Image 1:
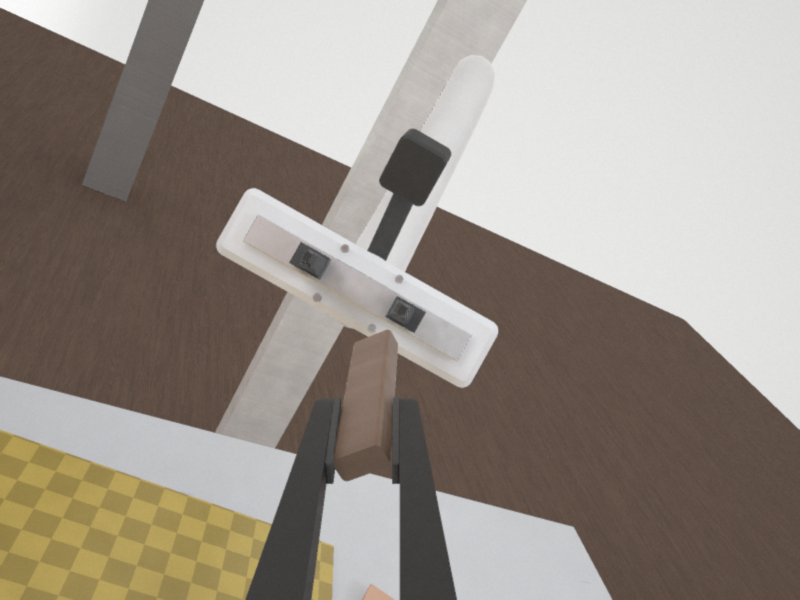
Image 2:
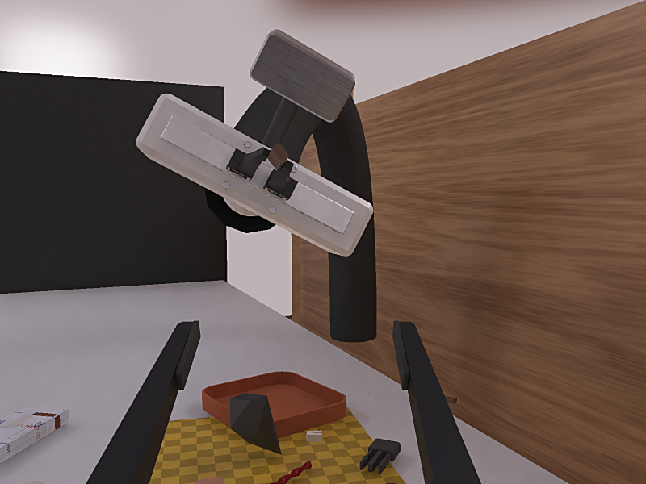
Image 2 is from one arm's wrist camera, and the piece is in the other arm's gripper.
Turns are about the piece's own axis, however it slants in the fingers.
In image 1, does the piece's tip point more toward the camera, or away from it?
away
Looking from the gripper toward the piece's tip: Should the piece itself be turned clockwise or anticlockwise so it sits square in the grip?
clockwise
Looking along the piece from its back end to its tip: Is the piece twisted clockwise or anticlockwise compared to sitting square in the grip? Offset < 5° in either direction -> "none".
anticlockwise
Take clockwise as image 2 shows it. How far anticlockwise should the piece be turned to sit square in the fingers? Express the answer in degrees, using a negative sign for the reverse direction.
25.7
